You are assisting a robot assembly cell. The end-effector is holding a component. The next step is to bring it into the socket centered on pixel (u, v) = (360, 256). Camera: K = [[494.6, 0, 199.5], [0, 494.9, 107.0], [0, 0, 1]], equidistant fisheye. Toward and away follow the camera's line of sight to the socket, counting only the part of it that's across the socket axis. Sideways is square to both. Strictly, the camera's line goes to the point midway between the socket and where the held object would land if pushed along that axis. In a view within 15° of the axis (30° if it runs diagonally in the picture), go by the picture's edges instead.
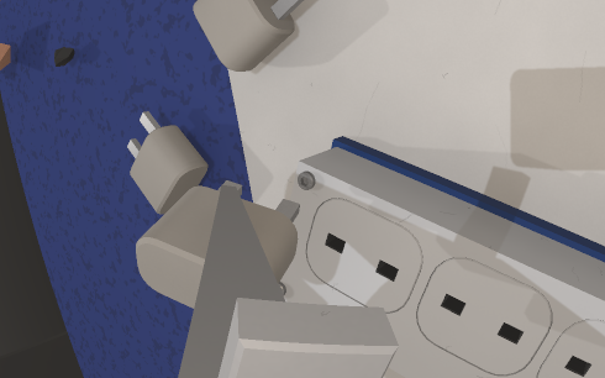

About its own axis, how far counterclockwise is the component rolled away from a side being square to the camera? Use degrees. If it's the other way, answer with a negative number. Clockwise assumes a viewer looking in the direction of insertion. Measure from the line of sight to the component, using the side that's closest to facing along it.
25
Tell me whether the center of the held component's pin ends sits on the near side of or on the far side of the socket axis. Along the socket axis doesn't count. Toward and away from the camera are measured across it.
Far side
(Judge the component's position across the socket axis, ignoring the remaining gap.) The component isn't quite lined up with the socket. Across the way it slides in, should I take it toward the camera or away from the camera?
toward
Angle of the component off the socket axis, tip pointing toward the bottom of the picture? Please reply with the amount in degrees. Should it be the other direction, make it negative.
-21
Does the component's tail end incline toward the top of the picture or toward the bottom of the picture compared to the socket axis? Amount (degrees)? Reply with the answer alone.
21° down
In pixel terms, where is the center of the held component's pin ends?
[262, 195]
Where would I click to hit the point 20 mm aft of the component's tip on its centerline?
[236, 228]
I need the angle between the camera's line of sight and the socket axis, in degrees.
36
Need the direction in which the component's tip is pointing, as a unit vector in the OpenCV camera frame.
[0.51, -0.41, 0.76]
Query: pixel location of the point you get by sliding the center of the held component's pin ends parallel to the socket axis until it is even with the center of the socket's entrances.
[287, 185]
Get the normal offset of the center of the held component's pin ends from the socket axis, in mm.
38.3
